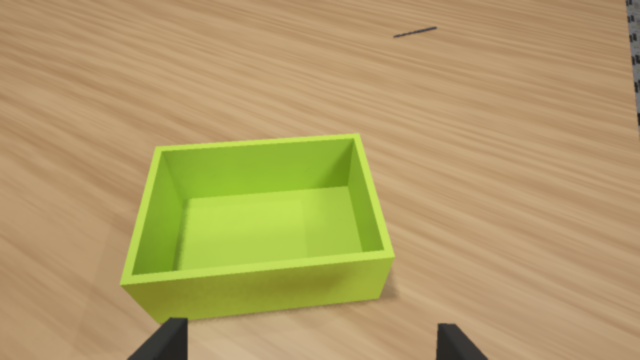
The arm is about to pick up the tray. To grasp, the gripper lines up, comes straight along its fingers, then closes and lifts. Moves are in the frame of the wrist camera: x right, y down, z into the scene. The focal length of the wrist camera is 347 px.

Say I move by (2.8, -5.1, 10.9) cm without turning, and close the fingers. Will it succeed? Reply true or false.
true

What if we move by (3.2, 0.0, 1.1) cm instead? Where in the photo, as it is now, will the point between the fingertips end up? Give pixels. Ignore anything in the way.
(402, 333)

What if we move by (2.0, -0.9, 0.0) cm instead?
(374, 321)
